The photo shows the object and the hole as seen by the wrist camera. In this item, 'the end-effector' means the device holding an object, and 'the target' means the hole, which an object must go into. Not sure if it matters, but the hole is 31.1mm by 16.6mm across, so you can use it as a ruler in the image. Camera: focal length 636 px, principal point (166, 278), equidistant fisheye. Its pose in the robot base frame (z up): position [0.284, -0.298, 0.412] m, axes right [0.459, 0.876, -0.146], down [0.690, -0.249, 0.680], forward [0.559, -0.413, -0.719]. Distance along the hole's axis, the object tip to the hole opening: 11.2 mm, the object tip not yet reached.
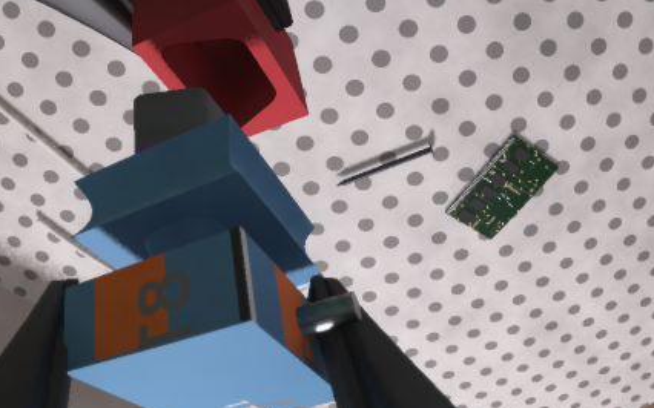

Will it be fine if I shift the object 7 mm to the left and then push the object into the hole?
No. That move goes the wrong way. Move the object 7 mm to the right. Then guide it straight in.
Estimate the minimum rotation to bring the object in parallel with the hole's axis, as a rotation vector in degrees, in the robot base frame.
[1, -1, 0]
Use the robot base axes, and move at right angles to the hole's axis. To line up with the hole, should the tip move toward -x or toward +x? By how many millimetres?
3 mm +x
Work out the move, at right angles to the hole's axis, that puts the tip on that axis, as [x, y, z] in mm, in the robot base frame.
[2.5, 6.9, -0.9]
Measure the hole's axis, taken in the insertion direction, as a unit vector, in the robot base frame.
[-0.35, 0.00, -0.94]
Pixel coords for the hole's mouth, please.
(226, 81)
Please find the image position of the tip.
(195, 122)
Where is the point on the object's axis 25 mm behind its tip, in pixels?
(205, 224)
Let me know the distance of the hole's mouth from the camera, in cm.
13.9 cm
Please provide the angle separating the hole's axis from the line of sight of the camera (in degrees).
44
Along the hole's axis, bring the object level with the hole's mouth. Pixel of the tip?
(192, 85)
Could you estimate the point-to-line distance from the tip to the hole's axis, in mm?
7
